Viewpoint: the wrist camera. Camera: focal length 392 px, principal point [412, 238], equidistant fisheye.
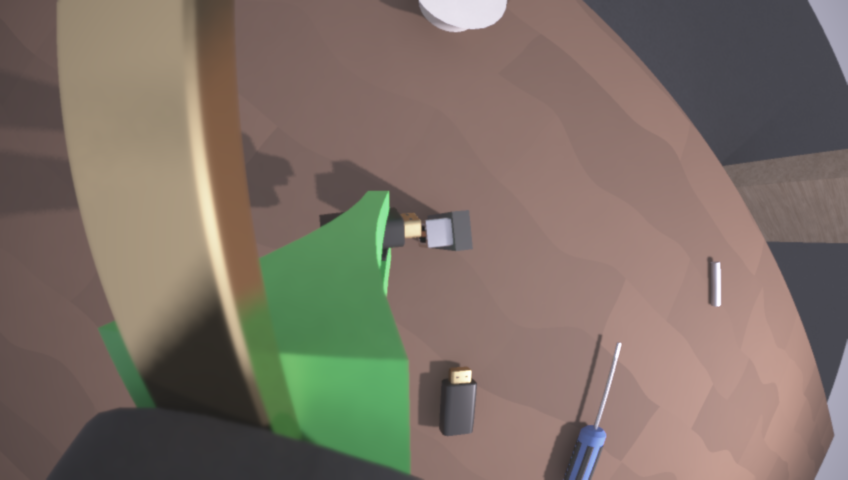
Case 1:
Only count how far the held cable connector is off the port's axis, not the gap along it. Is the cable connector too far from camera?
No
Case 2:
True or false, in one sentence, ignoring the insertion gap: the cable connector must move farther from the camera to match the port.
True, it must move farther from the camera.
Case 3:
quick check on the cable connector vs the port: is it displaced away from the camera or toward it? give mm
toward the camera, 17.0 mm
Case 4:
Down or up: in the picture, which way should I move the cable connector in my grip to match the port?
down
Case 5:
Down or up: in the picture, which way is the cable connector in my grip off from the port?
up
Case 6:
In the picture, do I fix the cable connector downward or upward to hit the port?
Fix it downward in the picture.
